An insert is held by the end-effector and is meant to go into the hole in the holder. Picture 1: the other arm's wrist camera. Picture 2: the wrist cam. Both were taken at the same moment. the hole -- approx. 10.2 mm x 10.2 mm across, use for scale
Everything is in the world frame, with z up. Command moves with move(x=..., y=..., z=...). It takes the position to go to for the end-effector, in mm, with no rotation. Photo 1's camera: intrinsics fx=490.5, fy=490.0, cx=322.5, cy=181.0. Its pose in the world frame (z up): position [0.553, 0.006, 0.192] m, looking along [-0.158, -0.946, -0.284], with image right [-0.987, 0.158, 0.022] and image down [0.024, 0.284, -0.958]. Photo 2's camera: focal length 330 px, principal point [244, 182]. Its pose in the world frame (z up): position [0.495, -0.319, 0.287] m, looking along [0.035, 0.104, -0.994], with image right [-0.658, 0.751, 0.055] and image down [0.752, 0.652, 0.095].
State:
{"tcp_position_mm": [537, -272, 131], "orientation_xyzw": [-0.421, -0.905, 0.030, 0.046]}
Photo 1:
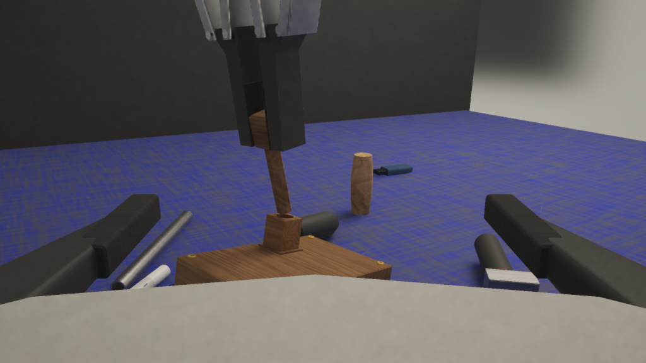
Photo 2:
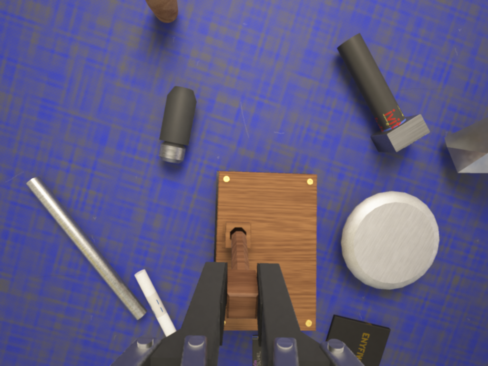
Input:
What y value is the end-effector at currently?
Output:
-272
